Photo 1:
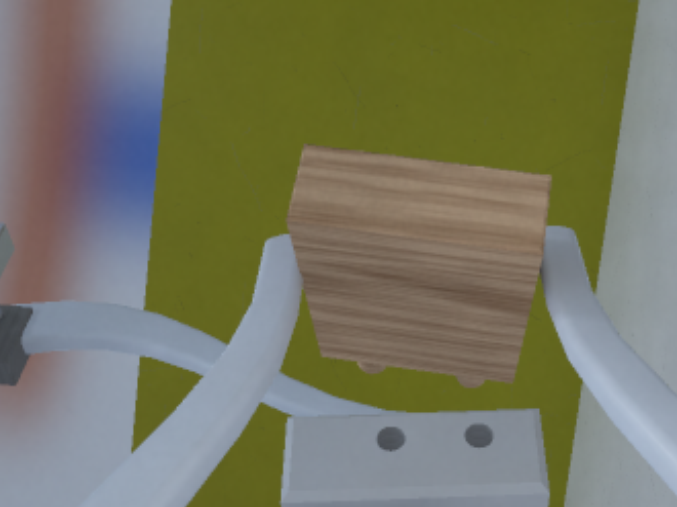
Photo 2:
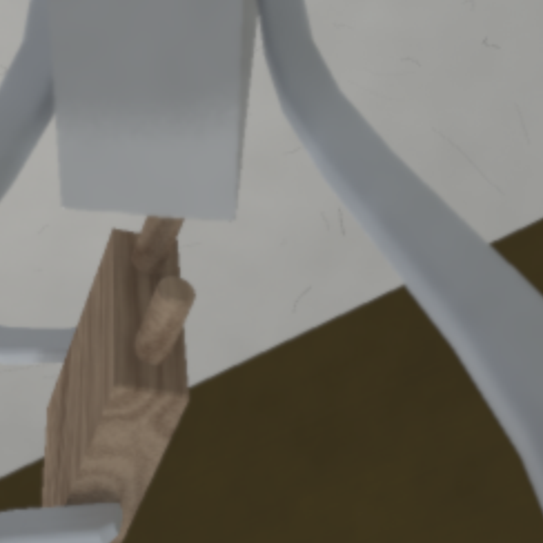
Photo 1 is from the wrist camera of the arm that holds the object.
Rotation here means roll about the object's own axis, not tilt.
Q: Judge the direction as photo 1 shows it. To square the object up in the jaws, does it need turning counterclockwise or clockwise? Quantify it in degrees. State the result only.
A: Counterclockwise, 10.3°
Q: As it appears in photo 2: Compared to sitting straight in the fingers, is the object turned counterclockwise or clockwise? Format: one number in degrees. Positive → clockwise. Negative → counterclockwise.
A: -10.3
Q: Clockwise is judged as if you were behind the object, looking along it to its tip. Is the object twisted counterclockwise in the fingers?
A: No
